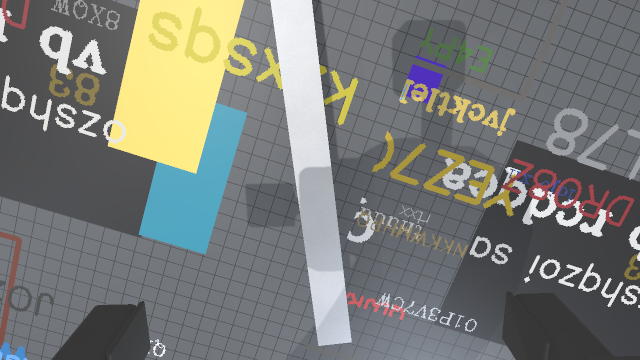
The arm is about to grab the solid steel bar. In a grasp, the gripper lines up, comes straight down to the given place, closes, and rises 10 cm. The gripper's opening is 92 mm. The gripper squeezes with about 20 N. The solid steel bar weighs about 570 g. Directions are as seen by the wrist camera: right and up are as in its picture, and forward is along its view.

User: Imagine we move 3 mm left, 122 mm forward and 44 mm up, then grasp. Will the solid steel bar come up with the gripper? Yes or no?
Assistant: Yes

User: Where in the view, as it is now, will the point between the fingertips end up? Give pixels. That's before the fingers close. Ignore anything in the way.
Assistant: (318, 163)

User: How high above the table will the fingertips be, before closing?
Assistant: 7 mm

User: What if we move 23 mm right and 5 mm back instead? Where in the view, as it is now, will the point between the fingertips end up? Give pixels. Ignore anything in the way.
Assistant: (417, 325)

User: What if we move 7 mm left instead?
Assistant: (299, 319)

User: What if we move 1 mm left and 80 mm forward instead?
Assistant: (321, 265)
